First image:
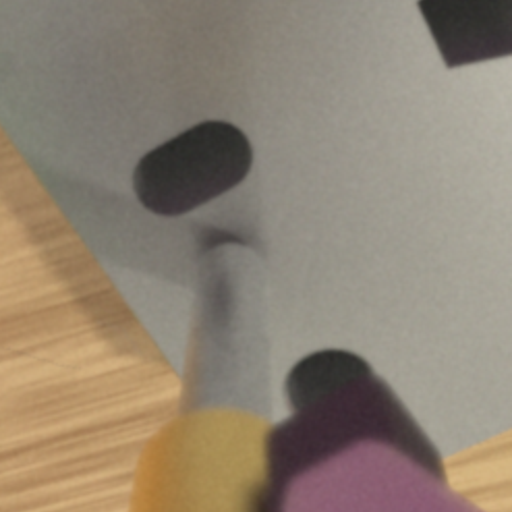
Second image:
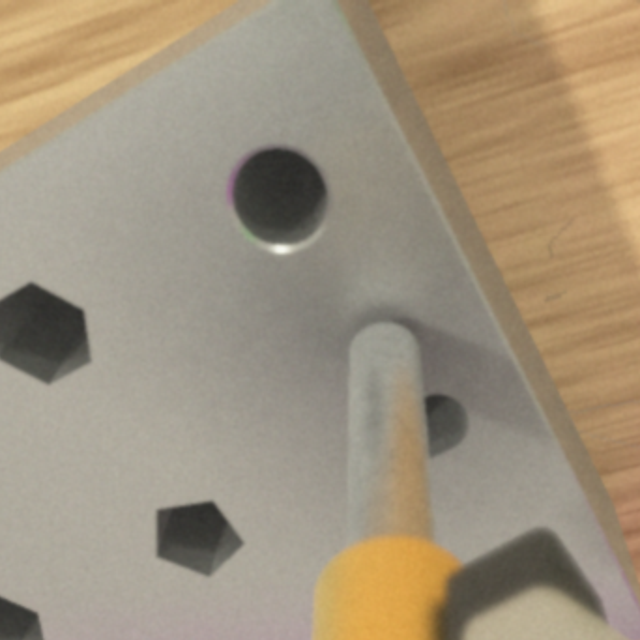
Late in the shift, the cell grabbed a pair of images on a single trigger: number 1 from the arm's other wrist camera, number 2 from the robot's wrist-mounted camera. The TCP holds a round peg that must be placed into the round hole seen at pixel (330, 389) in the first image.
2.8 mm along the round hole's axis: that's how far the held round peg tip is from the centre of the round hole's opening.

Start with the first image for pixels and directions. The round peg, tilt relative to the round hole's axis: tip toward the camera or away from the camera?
away

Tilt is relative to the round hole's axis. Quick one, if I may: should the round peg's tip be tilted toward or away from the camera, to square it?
Toward

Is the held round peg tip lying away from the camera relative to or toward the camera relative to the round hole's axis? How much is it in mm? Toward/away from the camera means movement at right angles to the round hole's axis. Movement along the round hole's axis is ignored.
toward, 18 mm

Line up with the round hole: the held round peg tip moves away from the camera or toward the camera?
away

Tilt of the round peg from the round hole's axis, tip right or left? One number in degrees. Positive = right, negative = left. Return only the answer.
1

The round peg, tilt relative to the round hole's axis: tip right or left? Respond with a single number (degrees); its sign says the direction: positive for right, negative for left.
1

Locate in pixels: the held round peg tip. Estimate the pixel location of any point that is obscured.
(231, 278)

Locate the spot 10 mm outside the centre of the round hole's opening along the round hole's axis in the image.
(337, 436)

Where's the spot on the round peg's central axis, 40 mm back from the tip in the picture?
(222, 462)

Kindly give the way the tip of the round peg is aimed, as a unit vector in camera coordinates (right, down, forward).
[0.03, -0.50, 0.87]

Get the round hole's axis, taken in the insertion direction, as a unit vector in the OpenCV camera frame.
[0.00, -0.58, 0.82]

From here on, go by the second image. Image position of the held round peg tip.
(384, 354)

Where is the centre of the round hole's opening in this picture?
(279, 199)

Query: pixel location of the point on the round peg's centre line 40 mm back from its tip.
(393, 572)

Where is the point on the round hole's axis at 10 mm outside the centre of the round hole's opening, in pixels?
(271, 227)

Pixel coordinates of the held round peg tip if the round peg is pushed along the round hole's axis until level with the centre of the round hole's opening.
(385, 344)

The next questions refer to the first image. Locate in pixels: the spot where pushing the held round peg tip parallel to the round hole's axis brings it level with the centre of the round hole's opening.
(231, 266)

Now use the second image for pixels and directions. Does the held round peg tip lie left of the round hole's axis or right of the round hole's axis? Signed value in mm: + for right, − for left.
14

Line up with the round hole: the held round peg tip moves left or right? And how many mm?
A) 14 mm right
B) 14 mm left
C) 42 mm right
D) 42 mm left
B

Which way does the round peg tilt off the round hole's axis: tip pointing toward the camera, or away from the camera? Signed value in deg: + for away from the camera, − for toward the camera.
-5

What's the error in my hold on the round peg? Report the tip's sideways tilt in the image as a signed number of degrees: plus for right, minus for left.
-3°
